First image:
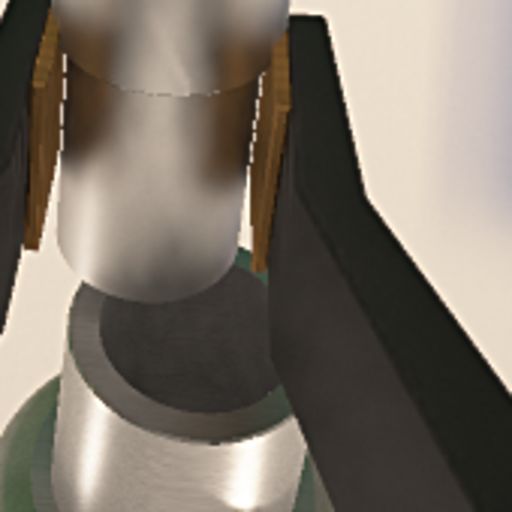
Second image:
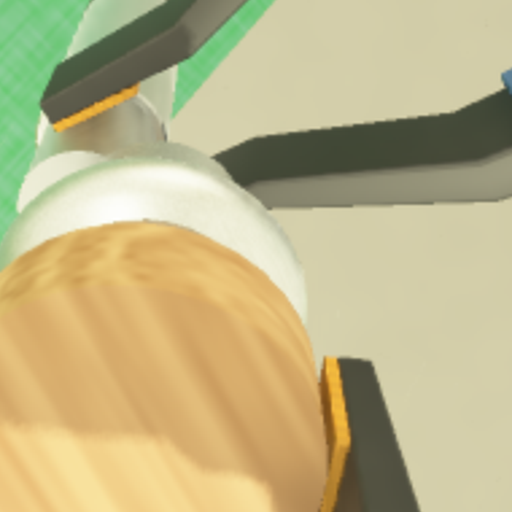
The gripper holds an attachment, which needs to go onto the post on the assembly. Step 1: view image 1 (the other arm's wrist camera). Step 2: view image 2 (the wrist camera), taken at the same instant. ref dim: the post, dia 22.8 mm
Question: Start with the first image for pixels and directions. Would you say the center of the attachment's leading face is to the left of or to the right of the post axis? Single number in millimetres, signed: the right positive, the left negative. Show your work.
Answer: Leading end at [197, 328], post at [148, 230]
Gap along the axis ≈ 2.6 mm
Pushed straight on, it lands at [199, 311]
Its miss has a component of 60.0 px to the right
Scale that way ≈ 8.32 px/mm
Offset = 60.0 / 8.32 = 7.2 mm
Final answer: 7.2
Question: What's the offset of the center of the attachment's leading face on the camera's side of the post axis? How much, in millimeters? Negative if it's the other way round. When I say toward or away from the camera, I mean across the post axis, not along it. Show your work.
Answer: The first image: leading end at [197, 328], post at [148, 230]
The second image: leading end at [159, 221], post at [82, 210]
Let g be the gap along the axis, d the offset away from the first image's camera, and s the offset to the right in the first image
s ≈ 7.2 mm
In the first image it looks 10.1 mm out along the axis: 0.73 g - 0.69 d + 0.02 s = 10.1
In the second image it looks -1.6 mm out along the axis: 0.46 g + 0.63 d + 0.63 s = -1.6
Solving: g = 2.6 mm, d = -11.7 mm
Final answer: 11.7
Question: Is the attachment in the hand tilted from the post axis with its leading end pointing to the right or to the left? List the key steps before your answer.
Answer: Leading end at [197, 328]
20 mm back along its center line: [177, 450]
If it were straight, that would be at [182, 448]
The difference has a component of 5.2 px to the left
At about 8.14 px/mm, that's 5.2 / 8.14 = 0.6 mm
Its back end leans asin(0.6 / 20) = 2° that way, so its leading end points to the right
Final answer: Right
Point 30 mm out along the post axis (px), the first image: [131, 402]
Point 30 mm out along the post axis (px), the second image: [57, 298]
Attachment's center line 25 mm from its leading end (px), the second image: [149, 290]
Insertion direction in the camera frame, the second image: [0.03, -0.38, 0.93]
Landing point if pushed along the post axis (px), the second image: [160, 214]
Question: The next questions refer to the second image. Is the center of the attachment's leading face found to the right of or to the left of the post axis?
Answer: Right
